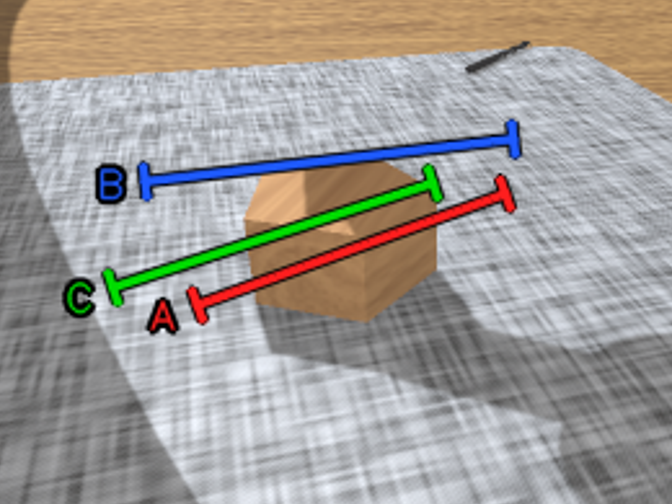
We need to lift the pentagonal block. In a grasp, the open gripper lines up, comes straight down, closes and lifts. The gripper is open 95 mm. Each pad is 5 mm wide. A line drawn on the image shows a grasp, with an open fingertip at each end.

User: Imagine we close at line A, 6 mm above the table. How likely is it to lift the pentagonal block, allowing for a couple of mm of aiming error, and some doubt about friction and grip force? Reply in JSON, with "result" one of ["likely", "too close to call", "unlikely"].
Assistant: {"result": "likely"}
